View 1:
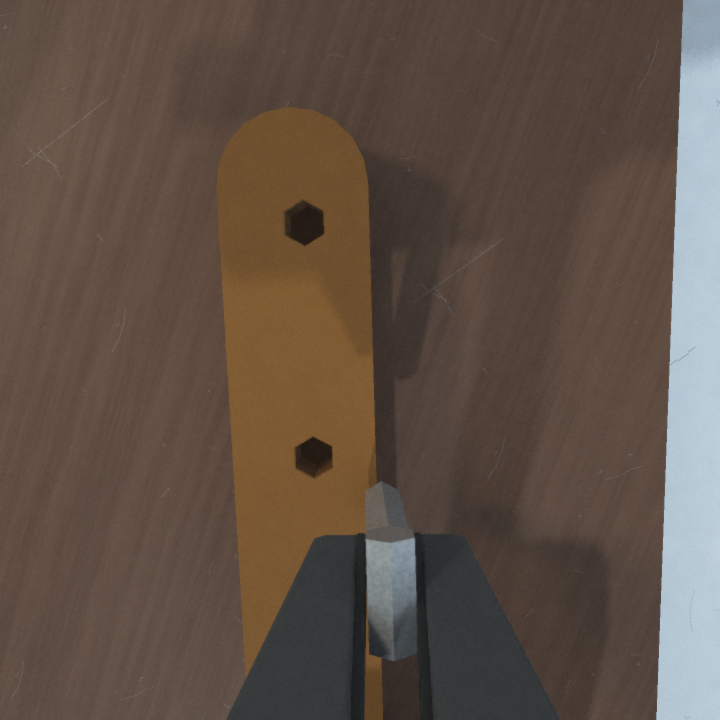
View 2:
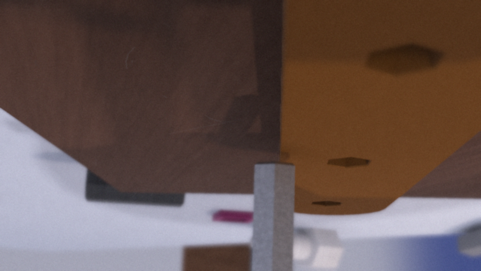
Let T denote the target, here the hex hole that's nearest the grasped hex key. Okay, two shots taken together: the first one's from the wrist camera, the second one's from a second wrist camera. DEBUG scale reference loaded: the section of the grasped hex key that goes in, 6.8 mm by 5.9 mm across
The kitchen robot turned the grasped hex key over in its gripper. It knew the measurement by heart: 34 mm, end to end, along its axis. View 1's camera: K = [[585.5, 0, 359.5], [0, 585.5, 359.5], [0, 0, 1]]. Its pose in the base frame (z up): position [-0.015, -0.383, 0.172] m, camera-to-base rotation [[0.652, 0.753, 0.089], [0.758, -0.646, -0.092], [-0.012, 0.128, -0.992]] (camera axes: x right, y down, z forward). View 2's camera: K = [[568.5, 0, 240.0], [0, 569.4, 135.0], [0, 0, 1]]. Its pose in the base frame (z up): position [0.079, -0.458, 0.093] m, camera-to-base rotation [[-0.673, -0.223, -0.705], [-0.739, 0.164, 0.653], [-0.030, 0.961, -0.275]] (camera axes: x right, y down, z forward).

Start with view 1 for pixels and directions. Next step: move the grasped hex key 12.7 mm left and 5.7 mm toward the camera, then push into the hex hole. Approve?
Not yet. Swing the grasped hex key's rear end 7° away from the camera, pivoting on its tip. Then make that move, and push it straight in.
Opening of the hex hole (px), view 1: (314, 457)
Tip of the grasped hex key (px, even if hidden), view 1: (381, 499)
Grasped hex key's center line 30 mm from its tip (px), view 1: (390, 560)
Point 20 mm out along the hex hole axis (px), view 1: (301, 498)
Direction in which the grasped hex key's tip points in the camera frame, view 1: [0.00, -0.01, 1.00]
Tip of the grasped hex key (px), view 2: (274, 163)
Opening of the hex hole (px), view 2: (348, 162)
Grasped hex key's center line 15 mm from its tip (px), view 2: (272, 266)
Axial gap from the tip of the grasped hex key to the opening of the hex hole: 2.0 mm
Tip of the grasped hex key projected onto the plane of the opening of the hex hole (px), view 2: (275, 150)
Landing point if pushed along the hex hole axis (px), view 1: (381, 495)
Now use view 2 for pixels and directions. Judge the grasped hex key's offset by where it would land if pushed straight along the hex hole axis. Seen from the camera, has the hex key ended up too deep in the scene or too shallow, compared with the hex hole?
Too shallow
